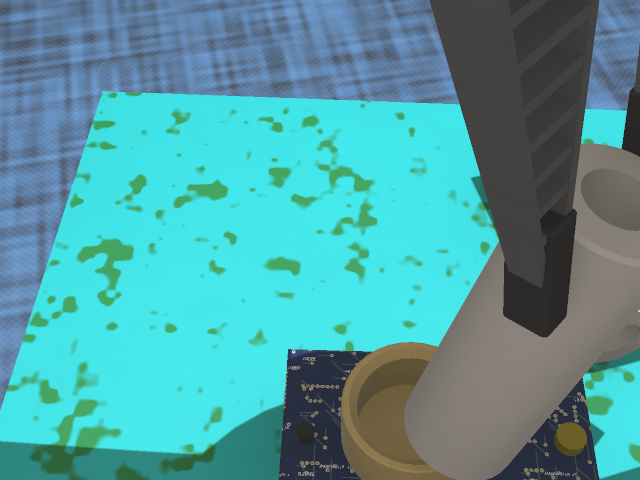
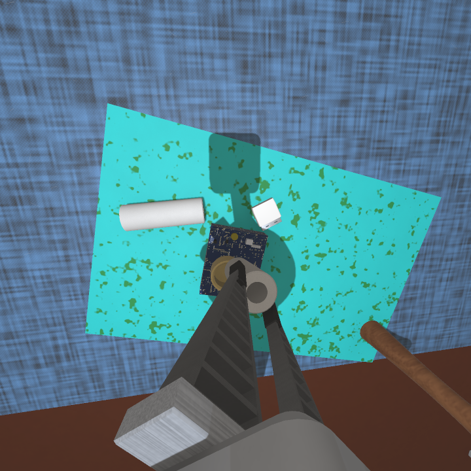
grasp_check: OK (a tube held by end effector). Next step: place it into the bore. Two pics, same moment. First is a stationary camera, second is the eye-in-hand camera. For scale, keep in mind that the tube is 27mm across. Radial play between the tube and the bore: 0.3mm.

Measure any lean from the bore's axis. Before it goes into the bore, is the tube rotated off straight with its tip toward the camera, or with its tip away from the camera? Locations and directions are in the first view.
It's rotated with its tip toward the camera.
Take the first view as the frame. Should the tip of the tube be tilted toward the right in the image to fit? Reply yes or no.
yes
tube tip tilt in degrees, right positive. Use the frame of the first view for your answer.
-12
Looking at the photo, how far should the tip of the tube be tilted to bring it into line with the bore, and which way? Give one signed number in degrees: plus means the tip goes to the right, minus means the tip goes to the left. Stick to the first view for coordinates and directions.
12°
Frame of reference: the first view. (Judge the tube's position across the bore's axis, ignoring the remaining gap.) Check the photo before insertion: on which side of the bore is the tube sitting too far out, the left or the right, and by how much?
The right, 12 mm
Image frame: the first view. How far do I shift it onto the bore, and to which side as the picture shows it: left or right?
12 mm to the left
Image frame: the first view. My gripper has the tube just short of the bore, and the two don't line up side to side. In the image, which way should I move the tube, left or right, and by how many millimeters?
Left, 12 mm
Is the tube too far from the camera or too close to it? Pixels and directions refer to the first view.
Too close to the camera, by 6 mm.
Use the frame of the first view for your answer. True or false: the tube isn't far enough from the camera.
True
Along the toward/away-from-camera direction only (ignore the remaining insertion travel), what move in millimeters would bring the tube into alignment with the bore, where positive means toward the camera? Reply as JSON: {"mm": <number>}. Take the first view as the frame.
{"mm": -6}
